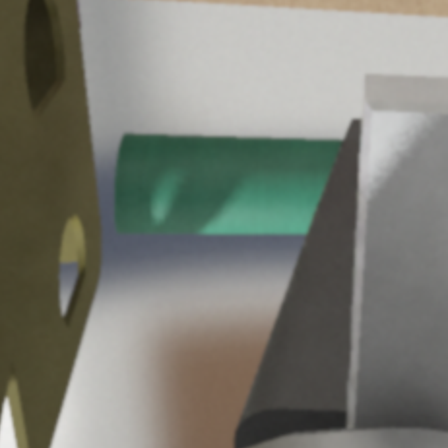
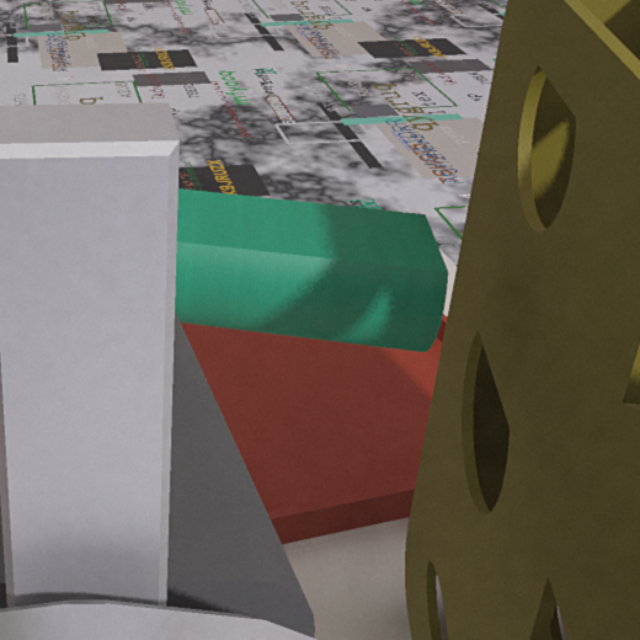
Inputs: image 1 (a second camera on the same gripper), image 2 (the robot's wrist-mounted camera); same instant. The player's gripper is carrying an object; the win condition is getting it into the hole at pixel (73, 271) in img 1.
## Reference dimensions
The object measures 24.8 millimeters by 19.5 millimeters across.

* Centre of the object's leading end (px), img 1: [123, 184]
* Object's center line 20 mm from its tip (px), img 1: [209, 186]
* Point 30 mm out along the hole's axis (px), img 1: [195, 263]
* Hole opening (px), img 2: [544, 141]
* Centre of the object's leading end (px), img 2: [428, 278]
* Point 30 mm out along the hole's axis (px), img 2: [346, 130]
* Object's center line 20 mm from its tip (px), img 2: [307, 264]
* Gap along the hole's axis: 14.3 mm
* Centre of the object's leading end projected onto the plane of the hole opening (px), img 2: [518, 285]
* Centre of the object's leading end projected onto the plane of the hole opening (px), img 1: [59, 187]
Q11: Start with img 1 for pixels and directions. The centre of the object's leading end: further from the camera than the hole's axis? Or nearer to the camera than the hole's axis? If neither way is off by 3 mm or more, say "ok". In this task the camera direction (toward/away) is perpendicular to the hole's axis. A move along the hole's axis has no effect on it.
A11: Nearer
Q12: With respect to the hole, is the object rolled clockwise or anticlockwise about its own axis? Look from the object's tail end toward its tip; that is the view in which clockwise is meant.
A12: Anticlockwise
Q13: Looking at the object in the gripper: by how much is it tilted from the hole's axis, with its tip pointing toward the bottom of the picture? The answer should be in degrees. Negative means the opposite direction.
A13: -3.4
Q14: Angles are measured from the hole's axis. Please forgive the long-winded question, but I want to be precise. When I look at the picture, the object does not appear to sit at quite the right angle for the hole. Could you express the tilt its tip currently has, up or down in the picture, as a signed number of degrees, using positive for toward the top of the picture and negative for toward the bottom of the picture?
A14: +3.4°
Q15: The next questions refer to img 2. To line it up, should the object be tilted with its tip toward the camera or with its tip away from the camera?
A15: Tilt it 2.8° with its tip toward the camera.
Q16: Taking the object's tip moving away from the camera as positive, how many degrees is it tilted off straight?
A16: 2.8°
